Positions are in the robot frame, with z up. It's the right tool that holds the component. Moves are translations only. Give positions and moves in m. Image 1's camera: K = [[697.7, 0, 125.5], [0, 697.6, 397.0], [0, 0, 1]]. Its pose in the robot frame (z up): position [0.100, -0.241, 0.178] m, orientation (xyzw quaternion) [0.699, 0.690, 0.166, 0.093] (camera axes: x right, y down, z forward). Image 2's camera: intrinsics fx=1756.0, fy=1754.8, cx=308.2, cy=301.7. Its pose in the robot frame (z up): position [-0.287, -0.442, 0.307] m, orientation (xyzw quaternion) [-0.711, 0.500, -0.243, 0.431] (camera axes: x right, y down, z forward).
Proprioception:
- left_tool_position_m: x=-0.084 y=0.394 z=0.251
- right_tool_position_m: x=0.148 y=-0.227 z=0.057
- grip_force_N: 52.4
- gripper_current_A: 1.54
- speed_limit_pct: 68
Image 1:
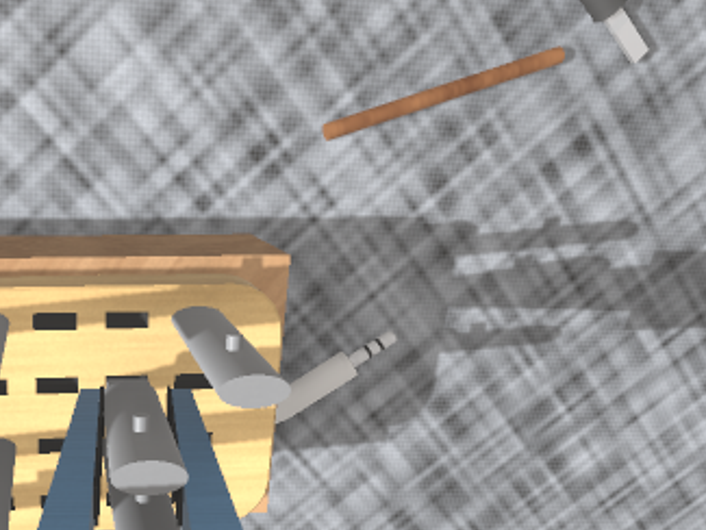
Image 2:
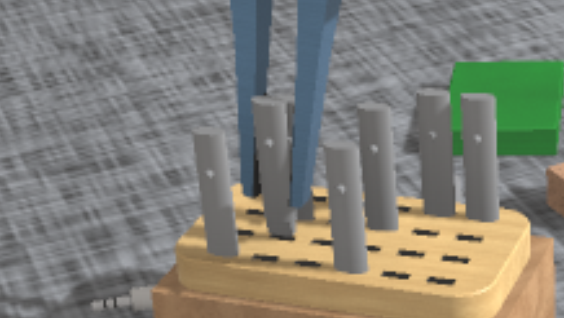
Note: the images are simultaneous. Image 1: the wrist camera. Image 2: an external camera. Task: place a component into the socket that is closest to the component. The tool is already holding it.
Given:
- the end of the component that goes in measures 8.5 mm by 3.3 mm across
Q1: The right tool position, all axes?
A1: x=0.148 y=-0.227 z=0.057
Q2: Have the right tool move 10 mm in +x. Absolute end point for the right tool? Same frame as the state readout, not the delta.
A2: x=0.158 y=-0.227 z=0.057
